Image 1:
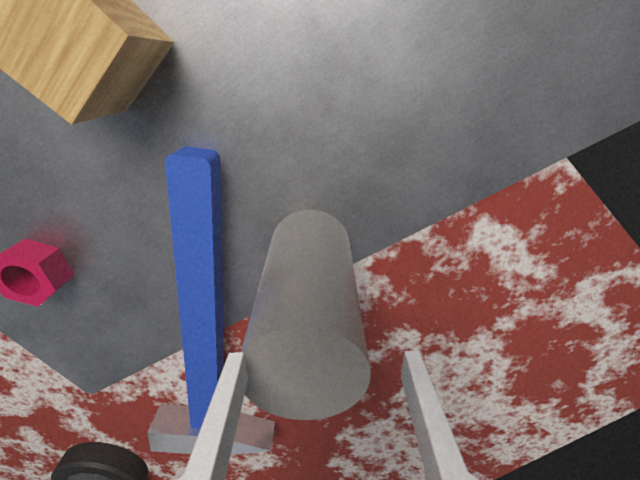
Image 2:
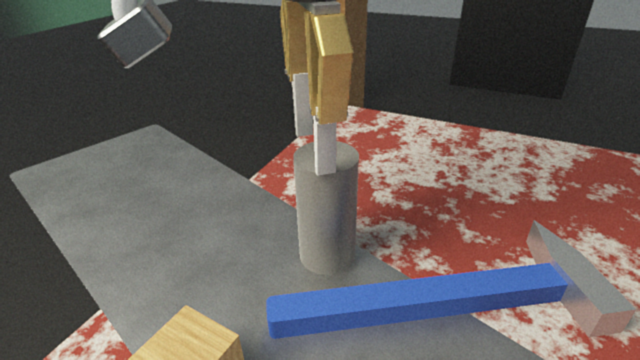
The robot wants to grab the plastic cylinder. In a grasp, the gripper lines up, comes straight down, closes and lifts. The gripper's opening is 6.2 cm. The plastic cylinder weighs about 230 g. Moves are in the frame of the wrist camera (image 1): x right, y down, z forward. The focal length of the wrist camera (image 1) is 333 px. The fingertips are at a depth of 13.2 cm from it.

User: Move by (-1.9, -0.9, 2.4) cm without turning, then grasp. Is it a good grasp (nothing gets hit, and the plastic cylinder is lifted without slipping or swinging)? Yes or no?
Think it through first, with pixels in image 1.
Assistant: Open fingertips: (217, 326) and (349, 325)
Their height above the table: 8.7 cm
Way in: a finger hits the plastic cylinder at (355, 380).
Answer: No

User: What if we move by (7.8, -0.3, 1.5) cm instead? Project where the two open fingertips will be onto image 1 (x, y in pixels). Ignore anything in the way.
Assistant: (429, 346) and (570, 345)

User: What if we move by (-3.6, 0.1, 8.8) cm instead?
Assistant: (220, 317) and (314, 316)
